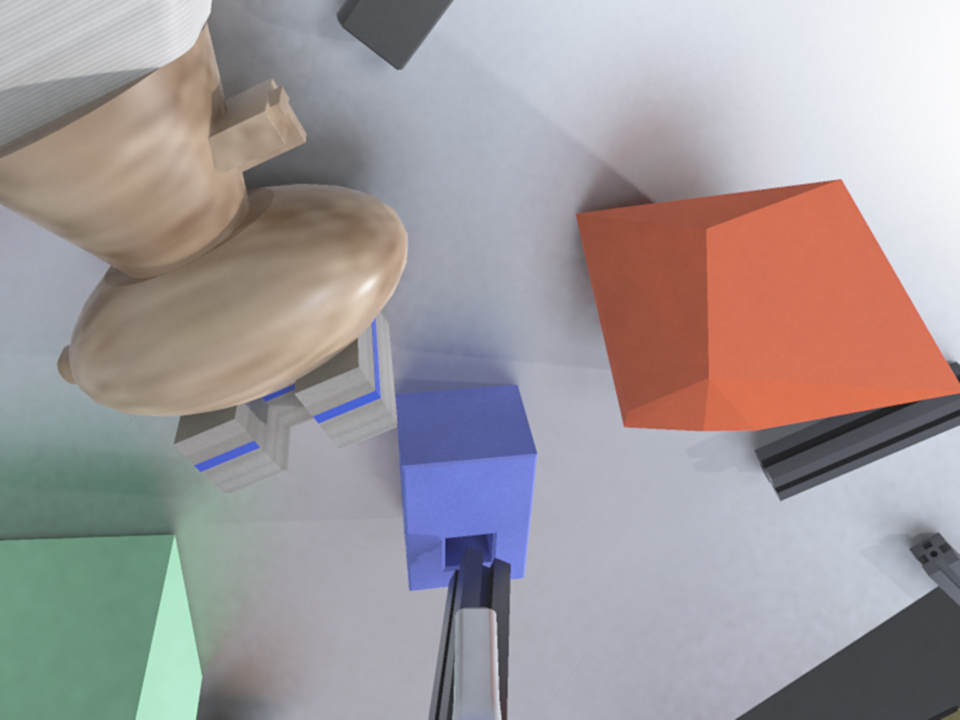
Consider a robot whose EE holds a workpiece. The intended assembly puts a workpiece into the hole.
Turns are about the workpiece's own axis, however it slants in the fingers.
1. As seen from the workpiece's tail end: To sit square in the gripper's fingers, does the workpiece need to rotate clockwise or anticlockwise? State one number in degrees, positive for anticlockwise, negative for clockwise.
23

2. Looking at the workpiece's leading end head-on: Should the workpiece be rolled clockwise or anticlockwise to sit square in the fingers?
clockwise

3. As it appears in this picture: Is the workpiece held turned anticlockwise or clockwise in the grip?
clockwise
